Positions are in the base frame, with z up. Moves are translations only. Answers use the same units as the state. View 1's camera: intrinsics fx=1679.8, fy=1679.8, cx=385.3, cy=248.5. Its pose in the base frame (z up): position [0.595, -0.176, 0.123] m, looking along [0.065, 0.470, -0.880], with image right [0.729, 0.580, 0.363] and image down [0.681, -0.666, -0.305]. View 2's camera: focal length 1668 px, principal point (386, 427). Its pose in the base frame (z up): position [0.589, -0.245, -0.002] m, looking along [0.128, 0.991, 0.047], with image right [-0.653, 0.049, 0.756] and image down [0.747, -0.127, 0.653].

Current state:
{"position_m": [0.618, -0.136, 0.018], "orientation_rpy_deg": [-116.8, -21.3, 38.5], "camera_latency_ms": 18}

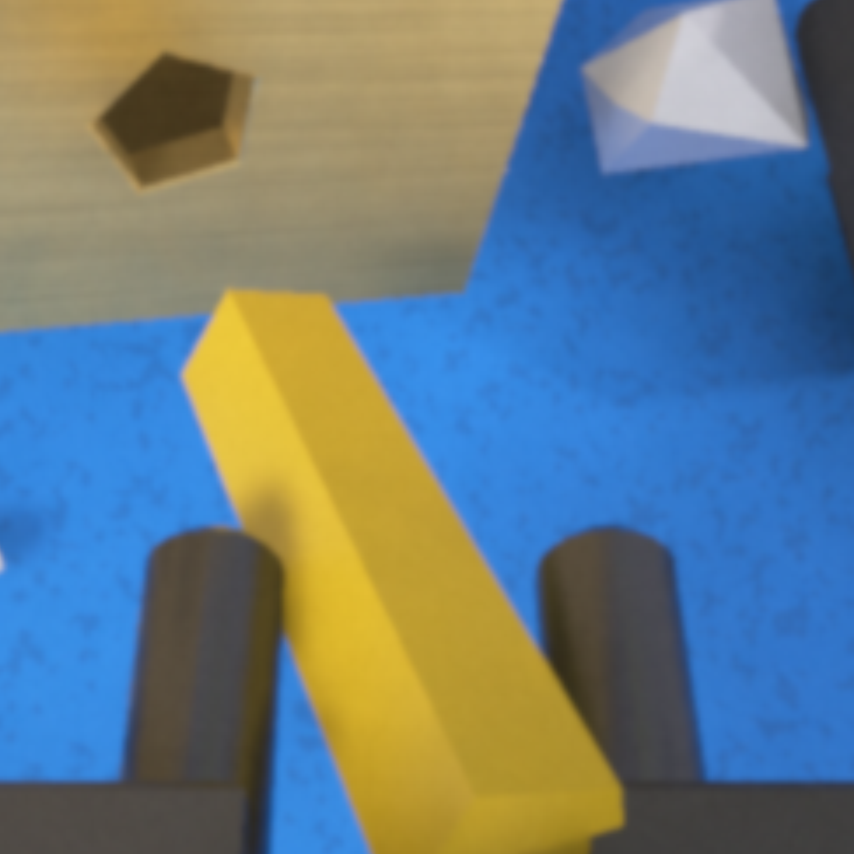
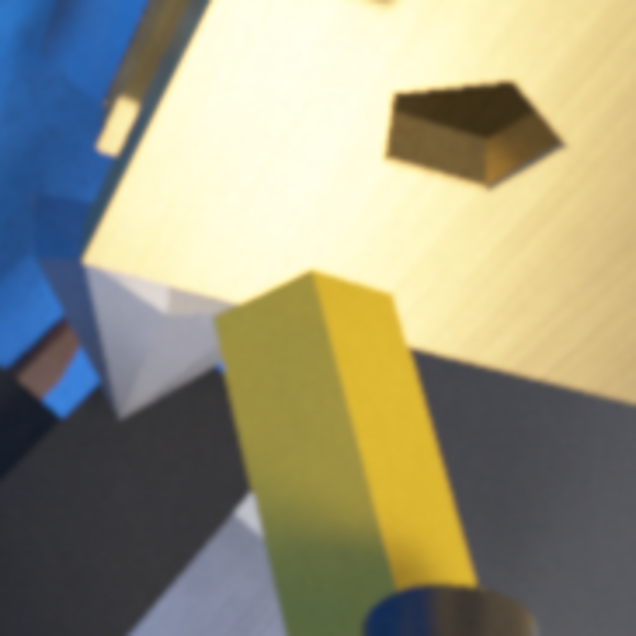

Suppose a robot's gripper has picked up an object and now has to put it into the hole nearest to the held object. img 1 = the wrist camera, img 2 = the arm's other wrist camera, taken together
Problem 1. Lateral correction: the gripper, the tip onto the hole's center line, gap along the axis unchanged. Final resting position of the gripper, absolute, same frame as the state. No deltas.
[0.611, -0.136, 0.027]

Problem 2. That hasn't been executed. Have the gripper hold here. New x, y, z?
[0.618, -0.136, 0.018]

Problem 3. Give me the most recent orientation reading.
[-116.8, -21.3, 38.5]
